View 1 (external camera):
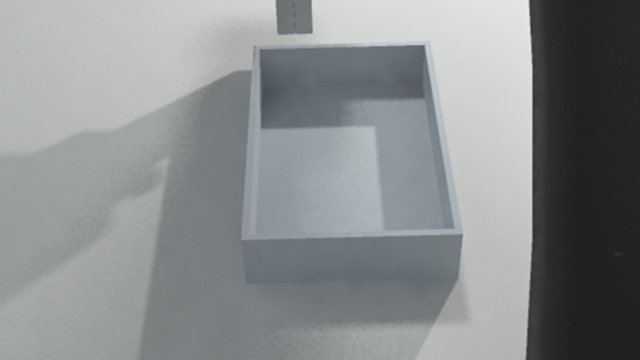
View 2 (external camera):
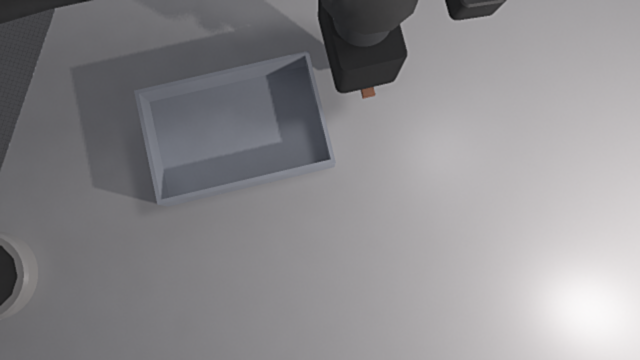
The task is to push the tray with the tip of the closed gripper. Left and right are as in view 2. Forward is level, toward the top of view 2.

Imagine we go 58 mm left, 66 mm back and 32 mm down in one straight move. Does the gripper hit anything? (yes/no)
yes
